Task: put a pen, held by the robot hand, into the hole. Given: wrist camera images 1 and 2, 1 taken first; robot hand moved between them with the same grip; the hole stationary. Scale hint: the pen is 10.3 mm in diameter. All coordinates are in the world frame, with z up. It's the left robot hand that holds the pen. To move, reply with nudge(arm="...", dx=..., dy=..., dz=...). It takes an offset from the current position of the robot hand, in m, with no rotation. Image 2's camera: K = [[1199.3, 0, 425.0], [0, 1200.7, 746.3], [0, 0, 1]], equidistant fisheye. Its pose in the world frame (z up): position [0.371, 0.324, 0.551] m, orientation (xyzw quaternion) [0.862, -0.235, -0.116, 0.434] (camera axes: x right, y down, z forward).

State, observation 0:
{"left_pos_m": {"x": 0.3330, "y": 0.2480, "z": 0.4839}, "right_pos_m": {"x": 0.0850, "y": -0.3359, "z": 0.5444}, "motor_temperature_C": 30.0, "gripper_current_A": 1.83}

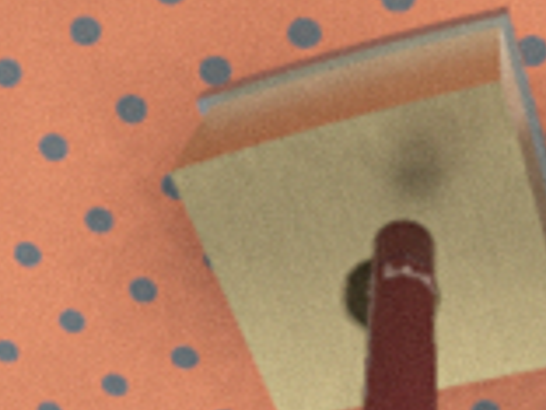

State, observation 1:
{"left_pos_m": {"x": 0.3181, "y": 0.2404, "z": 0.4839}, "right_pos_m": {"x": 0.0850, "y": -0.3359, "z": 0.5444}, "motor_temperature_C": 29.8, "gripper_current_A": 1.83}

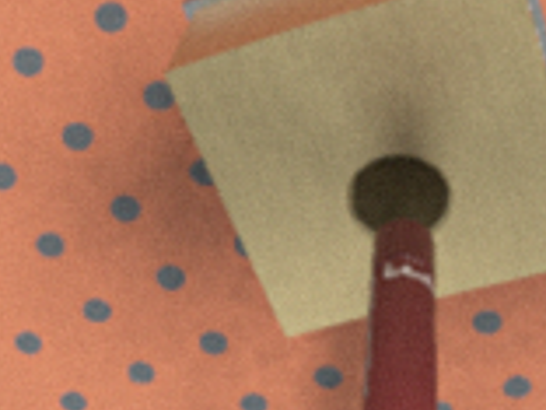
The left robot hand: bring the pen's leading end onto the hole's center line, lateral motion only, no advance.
nudge(arm="left", dx=0.0001, dy=0.0020, dz=0.0000)
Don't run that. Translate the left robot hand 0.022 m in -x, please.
nudge(arm="left", dx=-0.0220, dy=0.0000, dz=0.0000)
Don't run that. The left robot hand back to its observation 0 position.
nudge(arm="left", dx=0.0149, dy=0.0076, dz=0.0000)
